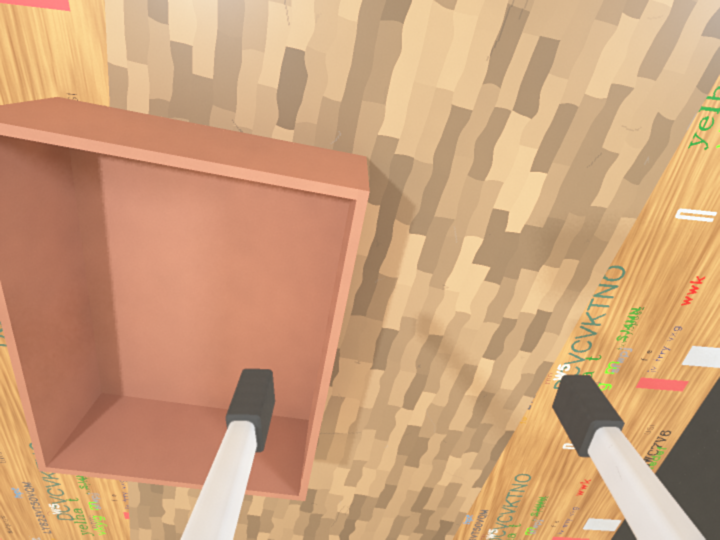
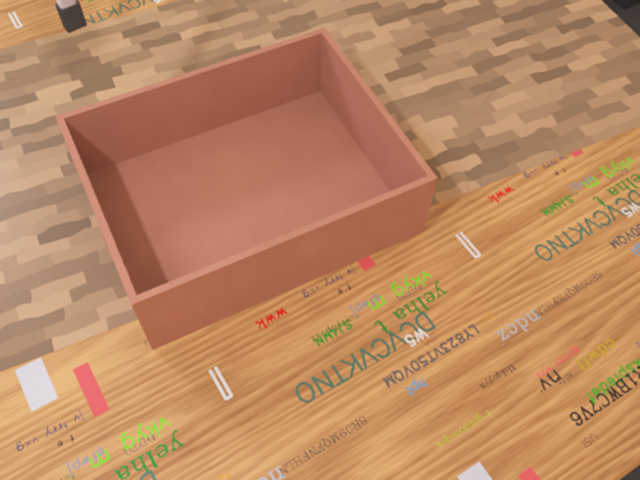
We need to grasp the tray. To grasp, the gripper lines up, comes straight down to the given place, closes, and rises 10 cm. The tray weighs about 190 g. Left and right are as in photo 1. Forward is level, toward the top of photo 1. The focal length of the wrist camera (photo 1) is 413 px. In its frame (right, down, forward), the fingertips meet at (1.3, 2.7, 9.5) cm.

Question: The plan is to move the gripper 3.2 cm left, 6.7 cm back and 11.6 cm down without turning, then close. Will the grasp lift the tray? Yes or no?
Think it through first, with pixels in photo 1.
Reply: Open fingertips: (265, 327) and (382, 330)
Their height above the table: 1.5 cm
Way in: clear.
The fingers overlap it by 4.2 cm from their tips.
Width at the pads: 0.5 cm
Once gripped, the pads press on it about 5° from head-on.
Weight: about 190 g
Center of mass: (200, 311), 6.9 cm horizontally from the middle of where it's gripped
The pads can hold that.
Answer: Yes
